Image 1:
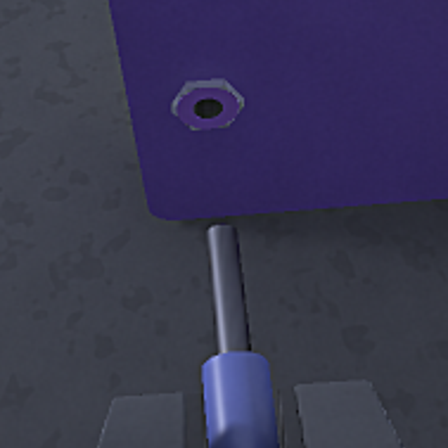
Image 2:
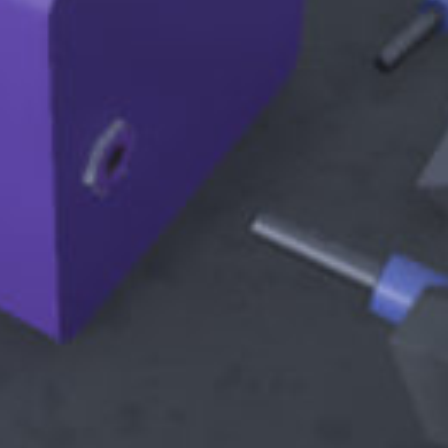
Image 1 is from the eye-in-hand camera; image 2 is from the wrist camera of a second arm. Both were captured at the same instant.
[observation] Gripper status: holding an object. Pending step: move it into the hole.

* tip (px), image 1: (221,229)
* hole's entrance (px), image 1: (207,108)
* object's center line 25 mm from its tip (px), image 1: (242,430)
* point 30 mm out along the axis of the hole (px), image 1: (223,297)
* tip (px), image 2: (254,221)
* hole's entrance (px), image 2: (114,159)
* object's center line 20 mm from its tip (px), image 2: (399,289)
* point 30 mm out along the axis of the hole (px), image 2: (315,258)
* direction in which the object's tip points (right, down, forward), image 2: [-0.87, -0.34, 0.36]
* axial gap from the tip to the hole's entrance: 21.0 mm
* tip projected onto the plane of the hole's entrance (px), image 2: (116,153)
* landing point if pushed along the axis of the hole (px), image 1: (211,105)
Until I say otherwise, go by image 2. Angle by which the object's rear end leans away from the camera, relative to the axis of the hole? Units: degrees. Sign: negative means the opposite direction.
0.6
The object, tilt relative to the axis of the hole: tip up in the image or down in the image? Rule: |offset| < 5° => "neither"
neither
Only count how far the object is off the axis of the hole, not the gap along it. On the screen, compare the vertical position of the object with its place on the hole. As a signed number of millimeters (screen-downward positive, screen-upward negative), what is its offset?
-0.8 mm
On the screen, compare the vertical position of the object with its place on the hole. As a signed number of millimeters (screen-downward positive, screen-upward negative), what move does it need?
+0.8 mm
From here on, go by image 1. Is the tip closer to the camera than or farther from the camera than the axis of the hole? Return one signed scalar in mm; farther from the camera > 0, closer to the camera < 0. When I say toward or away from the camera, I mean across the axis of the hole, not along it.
-0.7
